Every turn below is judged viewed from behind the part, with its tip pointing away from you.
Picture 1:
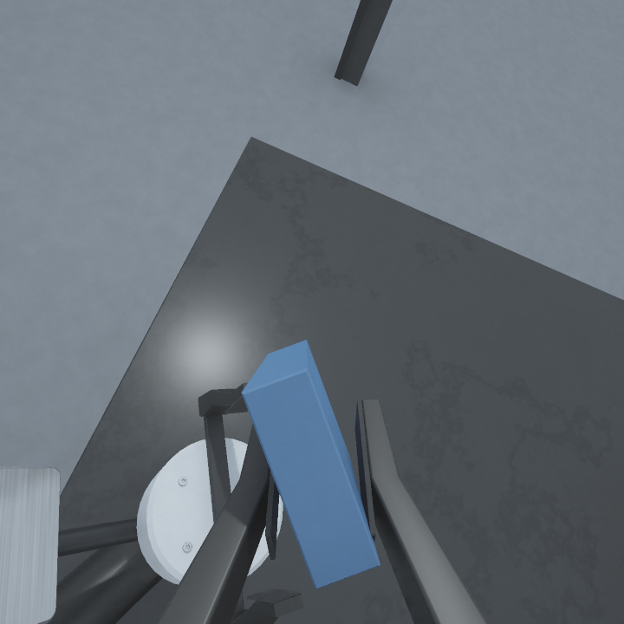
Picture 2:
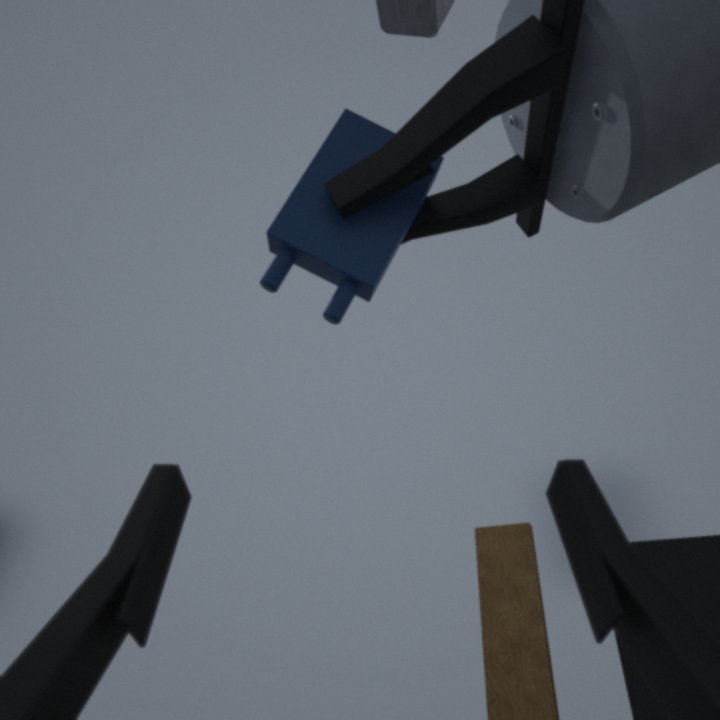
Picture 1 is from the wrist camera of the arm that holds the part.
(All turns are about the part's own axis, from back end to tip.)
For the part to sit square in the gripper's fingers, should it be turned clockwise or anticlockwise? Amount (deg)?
clockwise, 19.5 degrees
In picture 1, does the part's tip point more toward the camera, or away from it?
away
